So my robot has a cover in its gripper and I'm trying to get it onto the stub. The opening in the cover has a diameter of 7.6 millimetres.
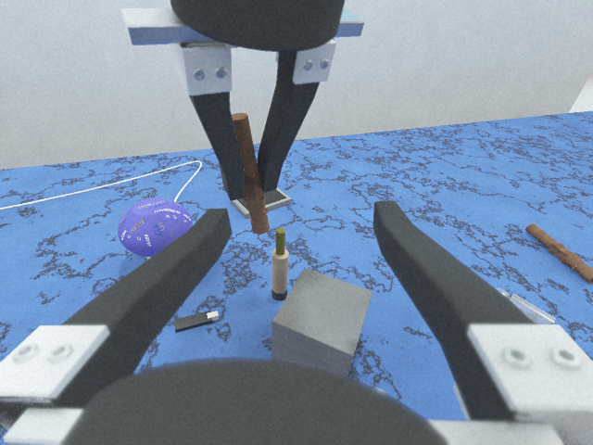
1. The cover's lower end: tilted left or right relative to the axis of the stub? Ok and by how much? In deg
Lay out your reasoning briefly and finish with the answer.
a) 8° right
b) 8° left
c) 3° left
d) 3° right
Lower end at [261, 228]
50 mm back along its center line: [247, 165]
If it were straight, that would be at [259, 163]
The difference has a component of 11.2 px left
At about 1.69 px/mm, that's 11.2 / 1.69 = 6.6 mm
Its tail end leans asin(6.6 / 50) = 8° that way, so its lower end points right
So: a

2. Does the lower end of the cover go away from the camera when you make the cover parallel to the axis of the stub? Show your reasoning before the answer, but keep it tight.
Lower end at [261, 228]
50 mm back along its center line: [247, 165]
If it were straight, that would be at [259, 163]
The difference has a component of 1.2 px toward the camera
At about 0.74 px/mm, that's 1.2 / 0.74 = 1.6 mm
Its tail end leans asin(1.6 / 50) = 2° that way, so its lower end points away from the camera
So: no
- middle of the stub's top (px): [280, 230]
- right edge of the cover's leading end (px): [269, 228]
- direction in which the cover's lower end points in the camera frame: [0.08, 0.77, 0.63]
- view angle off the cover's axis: 51°
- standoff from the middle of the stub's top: 0.9 mm
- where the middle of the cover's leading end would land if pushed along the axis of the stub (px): [261, 229]
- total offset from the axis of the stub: 13.8 mm
